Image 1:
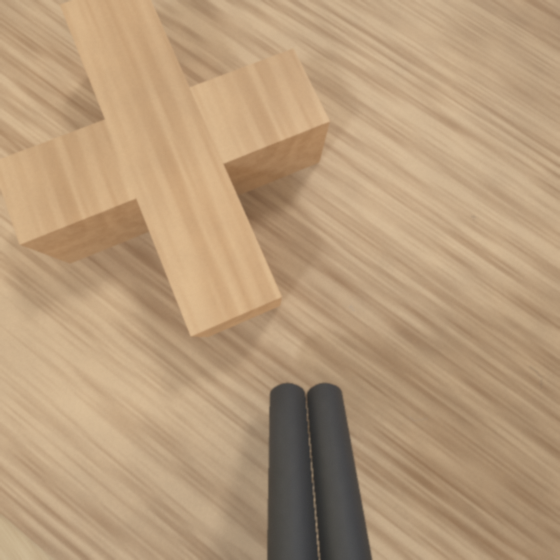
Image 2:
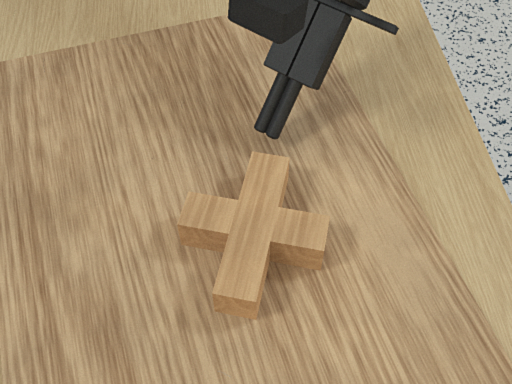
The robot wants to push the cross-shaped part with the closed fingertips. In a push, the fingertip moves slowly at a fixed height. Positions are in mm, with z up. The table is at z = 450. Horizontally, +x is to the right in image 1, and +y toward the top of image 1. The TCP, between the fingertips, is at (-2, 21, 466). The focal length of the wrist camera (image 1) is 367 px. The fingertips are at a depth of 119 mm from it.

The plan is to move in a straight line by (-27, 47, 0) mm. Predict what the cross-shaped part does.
It slides along with almost no turn.

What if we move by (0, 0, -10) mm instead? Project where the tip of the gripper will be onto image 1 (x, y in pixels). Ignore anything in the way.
(303, 387)

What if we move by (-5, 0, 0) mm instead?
(291, 391)

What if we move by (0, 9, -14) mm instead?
(302, 359)

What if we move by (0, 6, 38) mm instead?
(319, 388)
